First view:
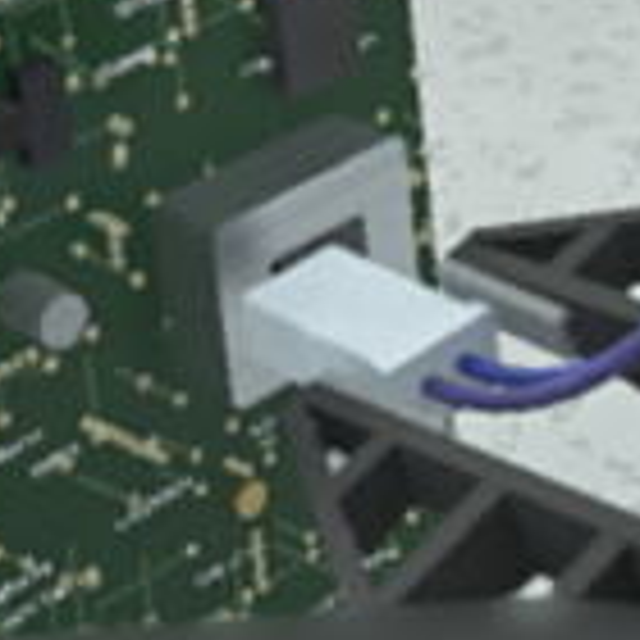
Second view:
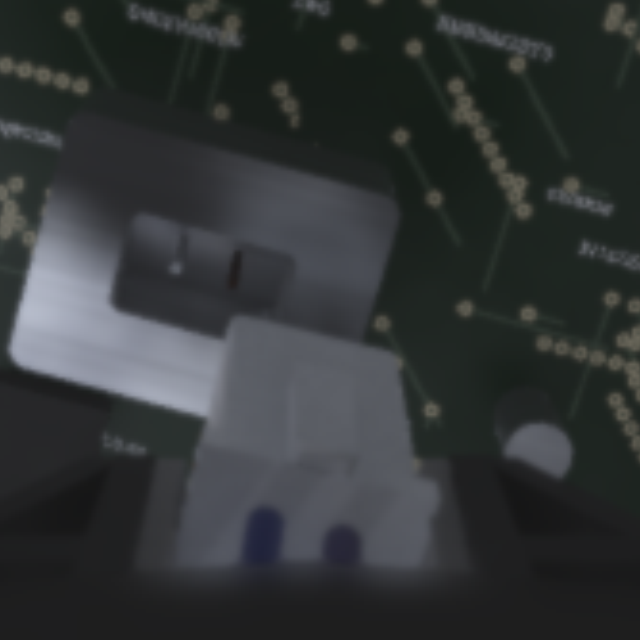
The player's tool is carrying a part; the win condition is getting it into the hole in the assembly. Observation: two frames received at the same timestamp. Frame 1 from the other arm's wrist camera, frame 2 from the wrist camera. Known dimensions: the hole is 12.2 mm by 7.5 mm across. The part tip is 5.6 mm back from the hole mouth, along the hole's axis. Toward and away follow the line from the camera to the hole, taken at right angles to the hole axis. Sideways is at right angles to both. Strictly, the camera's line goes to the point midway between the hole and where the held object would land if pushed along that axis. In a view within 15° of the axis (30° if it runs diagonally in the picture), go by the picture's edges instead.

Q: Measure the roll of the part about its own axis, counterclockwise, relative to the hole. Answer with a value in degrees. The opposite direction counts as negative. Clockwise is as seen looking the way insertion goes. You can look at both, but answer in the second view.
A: 1.4
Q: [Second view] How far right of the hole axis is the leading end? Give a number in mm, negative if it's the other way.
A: 8
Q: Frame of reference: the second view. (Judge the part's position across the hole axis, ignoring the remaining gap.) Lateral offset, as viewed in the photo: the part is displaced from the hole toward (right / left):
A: Right
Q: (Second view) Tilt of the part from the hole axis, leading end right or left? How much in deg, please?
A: 0.3° left
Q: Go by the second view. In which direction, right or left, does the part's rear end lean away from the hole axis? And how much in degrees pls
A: 0.3° right
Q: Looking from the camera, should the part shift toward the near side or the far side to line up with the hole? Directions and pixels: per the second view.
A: Near side
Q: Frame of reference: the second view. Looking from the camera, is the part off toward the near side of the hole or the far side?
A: Far side
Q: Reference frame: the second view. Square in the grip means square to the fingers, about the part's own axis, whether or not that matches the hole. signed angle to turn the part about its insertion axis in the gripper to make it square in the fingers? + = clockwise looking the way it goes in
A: -14.5°
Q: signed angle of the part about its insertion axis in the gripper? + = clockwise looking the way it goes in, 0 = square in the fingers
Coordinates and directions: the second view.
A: +14.5°
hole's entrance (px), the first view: (320, 270)
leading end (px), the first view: (291, 300)
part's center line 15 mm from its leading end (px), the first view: (402, 353)
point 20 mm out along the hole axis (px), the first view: (467, 337)
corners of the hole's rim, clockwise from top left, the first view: (267, 261), (364, 210), (371, 278), (276, 331)
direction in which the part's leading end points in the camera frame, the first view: [-0.71, -0.16, 0.69]
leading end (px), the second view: (303, 377)
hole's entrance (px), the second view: (202, 283)
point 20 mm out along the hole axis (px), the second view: (176, 400)
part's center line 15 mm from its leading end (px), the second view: (303, 483)
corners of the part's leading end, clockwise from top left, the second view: (233, 311), (398, 352), (372, 443), (209, 403)
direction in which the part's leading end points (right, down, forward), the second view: [0.01, -0.20, 0.98]
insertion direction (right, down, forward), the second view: [0.01, -0.20, 0.98]
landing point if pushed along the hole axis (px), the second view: (304, 346)
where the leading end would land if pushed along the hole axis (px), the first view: (252, 281)
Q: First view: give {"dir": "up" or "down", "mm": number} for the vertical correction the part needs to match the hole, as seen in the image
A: {"dir": "up", "mm": 4}
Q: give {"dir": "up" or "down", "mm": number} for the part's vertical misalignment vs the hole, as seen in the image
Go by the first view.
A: {"dir": "down", "mm": 4}
